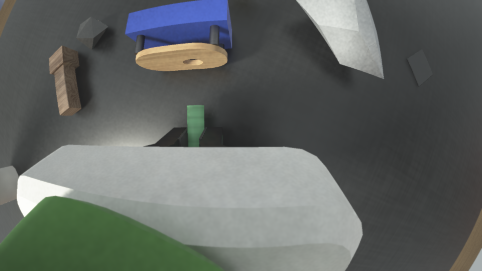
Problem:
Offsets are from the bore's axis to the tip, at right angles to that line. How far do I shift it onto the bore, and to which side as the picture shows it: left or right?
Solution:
2 mm to the left
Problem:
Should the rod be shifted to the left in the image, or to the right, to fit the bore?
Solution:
It should be shifted to the left.
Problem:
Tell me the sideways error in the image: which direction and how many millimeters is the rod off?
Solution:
Right, 2 mm
